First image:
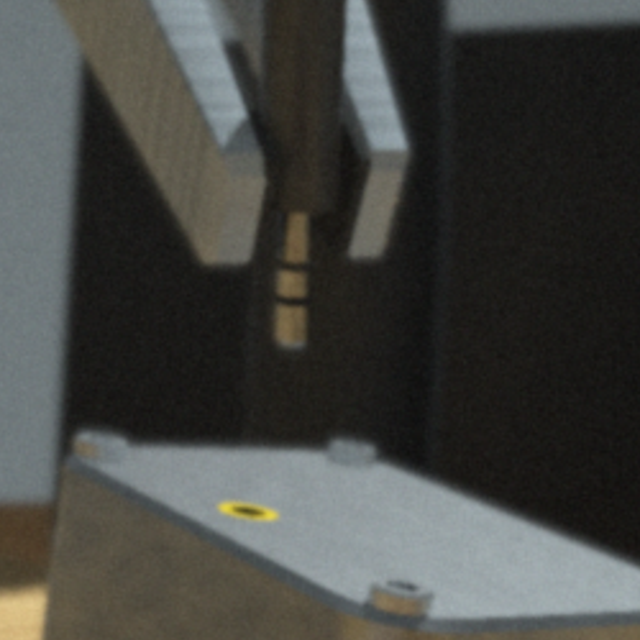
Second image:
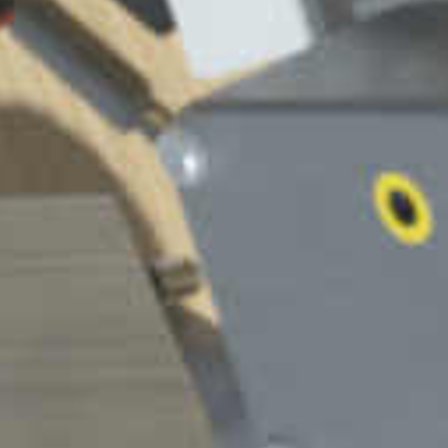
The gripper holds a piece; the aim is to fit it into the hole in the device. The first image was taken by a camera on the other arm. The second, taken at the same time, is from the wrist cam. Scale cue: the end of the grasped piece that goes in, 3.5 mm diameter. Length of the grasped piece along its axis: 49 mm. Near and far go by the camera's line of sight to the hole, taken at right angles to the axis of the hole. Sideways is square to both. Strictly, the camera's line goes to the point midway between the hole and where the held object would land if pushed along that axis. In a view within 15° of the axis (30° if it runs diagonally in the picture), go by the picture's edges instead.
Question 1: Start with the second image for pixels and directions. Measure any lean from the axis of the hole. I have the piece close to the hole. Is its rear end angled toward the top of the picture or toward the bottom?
Top
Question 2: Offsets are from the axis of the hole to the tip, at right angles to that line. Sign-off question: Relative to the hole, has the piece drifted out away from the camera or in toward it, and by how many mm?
Out away from the camera, 4.4 mm
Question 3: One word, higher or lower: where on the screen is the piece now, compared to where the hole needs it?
higher
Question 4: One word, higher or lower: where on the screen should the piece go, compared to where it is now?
lower
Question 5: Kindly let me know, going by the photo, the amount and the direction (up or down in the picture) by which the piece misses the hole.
Up, 3.4 mm
